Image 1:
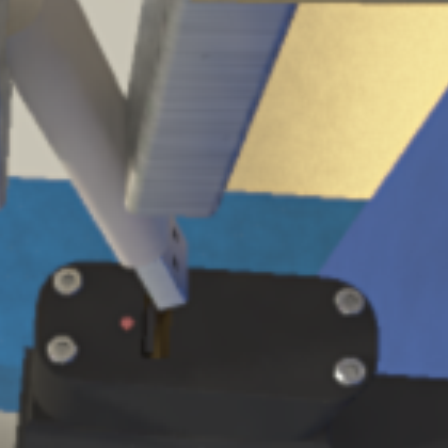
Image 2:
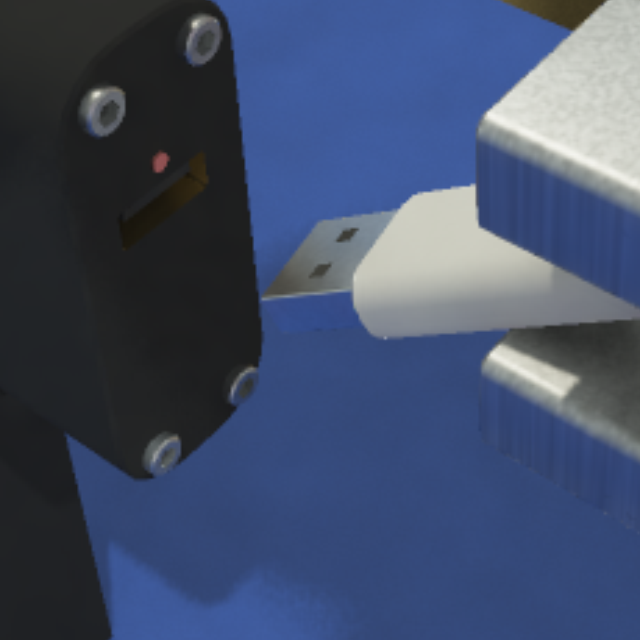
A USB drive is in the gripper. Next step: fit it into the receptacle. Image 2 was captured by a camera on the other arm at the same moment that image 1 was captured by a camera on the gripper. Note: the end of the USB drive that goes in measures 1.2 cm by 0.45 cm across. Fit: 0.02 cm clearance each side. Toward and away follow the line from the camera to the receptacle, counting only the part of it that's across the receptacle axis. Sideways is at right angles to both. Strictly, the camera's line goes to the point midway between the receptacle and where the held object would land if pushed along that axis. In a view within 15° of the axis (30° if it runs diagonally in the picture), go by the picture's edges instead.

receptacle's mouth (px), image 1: (156, 325)
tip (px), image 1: (173, 276)
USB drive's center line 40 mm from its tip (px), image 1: (61, 70)
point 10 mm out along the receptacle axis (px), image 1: (165, 300)
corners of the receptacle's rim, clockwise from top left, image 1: (144, 293), (171, 295), (168, 359), (140, 357)
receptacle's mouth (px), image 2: (164, 200)
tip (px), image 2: (299, 276)
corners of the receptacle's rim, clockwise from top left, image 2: (117, 216), (203, 149), (207, 185), (123, 252)
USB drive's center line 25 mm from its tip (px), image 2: (514, 251)
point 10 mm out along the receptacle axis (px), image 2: (237, 242)
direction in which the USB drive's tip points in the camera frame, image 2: [-0.73, 0.08, 0.68]
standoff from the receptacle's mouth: 1.8 cm
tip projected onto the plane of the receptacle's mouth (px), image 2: (164, 200)
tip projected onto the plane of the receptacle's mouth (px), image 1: (156, 325)
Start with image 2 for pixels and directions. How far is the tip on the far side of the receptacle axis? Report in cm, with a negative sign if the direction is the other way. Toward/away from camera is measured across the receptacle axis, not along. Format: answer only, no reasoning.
0.0
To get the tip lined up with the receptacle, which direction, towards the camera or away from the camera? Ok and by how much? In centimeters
0.0 cm
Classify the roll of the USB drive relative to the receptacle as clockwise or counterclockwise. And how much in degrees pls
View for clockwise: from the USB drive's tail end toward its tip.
counterclockwise, 2.7 deg
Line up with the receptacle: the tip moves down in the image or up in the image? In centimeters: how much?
0.0 cm
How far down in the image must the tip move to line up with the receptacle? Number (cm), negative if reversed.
0.0
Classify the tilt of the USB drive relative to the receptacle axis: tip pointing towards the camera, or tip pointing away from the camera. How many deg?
away, 18.5 deg
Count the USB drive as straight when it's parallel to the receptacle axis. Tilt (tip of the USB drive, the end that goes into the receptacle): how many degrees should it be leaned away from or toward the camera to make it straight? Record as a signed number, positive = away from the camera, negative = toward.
-18.5°
